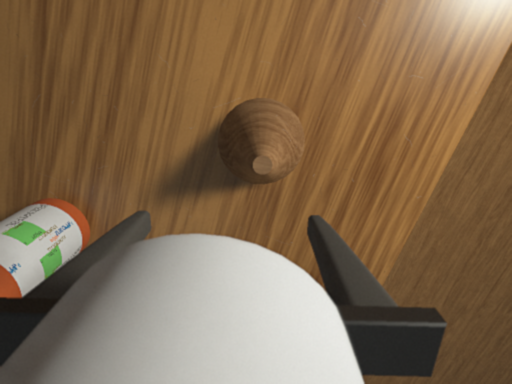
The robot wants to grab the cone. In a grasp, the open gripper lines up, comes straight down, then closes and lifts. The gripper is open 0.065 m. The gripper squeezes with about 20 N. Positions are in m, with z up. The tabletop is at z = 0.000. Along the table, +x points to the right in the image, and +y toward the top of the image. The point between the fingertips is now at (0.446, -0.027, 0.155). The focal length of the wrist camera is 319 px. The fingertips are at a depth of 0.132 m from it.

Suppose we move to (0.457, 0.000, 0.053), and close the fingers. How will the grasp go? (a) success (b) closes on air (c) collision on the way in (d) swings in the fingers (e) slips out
b

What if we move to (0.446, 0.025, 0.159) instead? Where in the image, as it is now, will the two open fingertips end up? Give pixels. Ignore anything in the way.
(130, 91) and (317, 96)

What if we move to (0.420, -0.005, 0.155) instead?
(78, 171) and (244, 176)

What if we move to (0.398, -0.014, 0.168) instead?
(5, 204) and (184, 209)

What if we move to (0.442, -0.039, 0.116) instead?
(168, 211) and (288, 214)
